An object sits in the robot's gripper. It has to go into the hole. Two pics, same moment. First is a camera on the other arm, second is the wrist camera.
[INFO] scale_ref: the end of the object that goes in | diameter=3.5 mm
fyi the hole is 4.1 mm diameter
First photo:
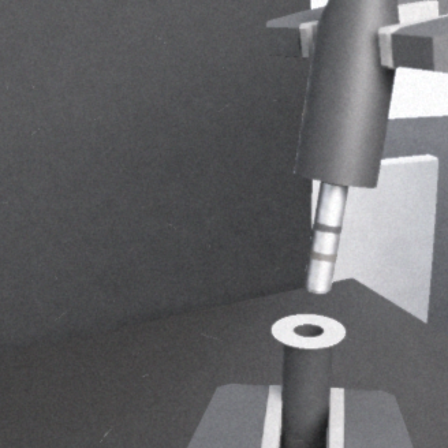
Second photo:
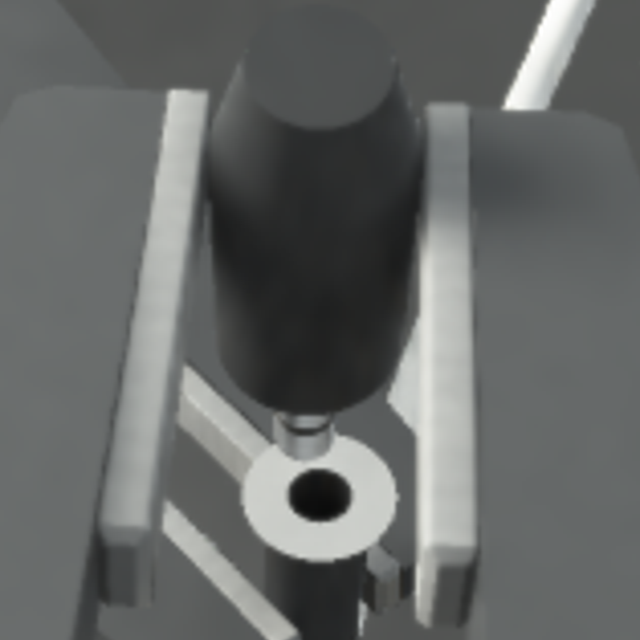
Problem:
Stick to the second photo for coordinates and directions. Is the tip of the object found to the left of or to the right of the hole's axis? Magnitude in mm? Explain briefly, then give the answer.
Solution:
Tip at (304, 438), hole at (319, 495)
Gap along the axis ≈ 6.0 mm
Pushed straight in, it lands at (301, 493)
Its miss has a component of 18.4 px to the left
Scale that way ≈ 16.21 px/mm
Offset = 18.4 / 16.21 = 1.1 mm
So: Left, 1.1 mm
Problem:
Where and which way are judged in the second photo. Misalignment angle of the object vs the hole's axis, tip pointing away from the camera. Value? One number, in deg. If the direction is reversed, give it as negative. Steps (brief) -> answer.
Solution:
If it were straight, the object would be seen about 35° from end-on
It's seen about 24° from end-on
Its tail end leans 35 - 24 = 11° nearer to the camera, so its tip points further from the camera
So: 11
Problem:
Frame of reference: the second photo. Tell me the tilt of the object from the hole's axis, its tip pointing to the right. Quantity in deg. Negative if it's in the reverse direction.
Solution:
0
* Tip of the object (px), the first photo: (316, 290)
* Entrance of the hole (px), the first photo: (308, 330)
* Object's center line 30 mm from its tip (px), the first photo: (356, 47)
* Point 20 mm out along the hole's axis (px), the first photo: (313, 178)
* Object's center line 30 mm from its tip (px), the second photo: (315, 173)
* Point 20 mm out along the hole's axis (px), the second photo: (333, 293)
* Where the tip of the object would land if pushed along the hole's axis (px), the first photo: (314, 333)
